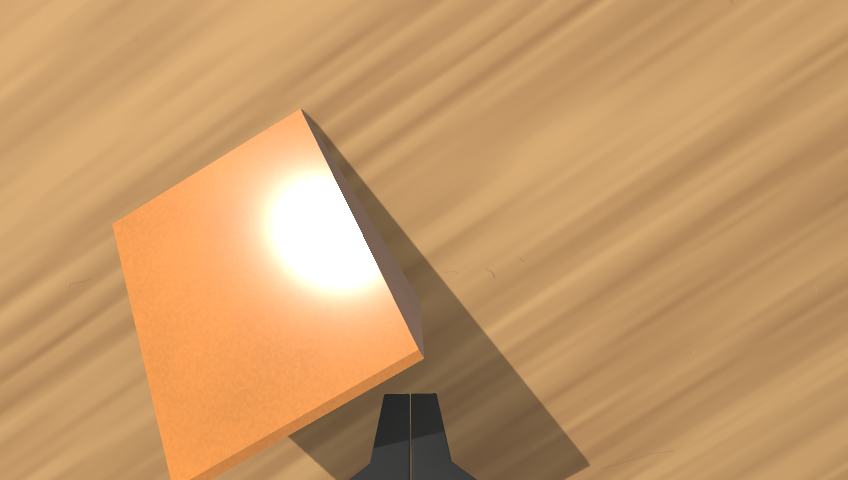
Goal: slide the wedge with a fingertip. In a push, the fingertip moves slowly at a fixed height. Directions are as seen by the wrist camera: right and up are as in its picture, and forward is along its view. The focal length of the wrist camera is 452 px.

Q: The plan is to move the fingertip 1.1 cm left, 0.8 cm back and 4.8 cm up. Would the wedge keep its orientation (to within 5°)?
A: No
